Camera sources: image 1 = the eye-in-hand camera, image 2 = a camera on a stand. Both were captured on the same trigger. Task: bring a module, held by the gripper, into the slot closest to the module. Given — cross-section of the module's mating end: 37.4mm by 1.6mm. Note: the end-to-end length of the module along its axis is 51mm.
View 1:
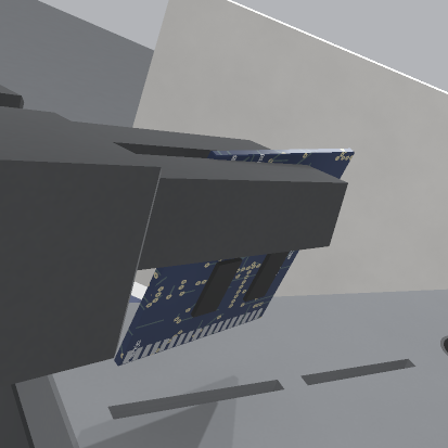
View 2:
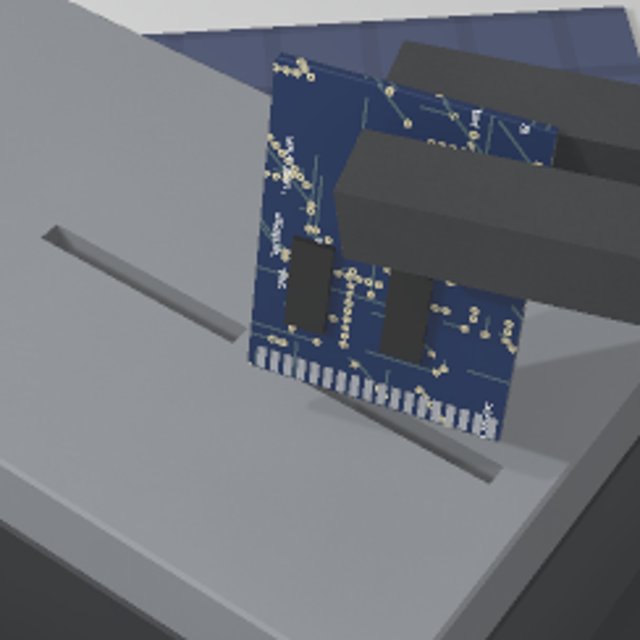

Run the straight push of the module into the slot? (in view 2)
Not yet. Swing the module's back end 7° to the left and 10° toward the viewer, pivoting on its lower end. Turn it 16° clockwise, as seen from its back end. Shift the module 1.4 mm to the right and 7.1 mm away from the viewer. Then slide it straight in.
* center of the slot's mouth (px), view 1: (205, 397)
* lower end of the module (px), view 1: (195, 337)
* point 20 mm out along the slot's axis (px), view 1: (232, 321)
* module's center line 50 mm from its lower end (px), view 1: (291, 154)
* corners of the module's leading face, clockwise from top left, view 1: (113, 361), (256, 313), (260, 318), (117, 366)
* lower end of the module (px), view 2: (372, 400)
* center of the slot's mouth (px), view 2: (382, 413)
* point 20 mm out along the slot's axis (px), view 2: (382, 321)
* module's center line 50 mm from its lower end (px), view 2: (414, 96)
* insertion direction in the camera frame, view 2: [0.01, 0.75, 0.66]
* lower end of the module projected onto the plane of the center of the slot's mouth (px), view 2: (373, 452)
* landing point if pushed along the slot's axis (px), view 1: (181, 380)
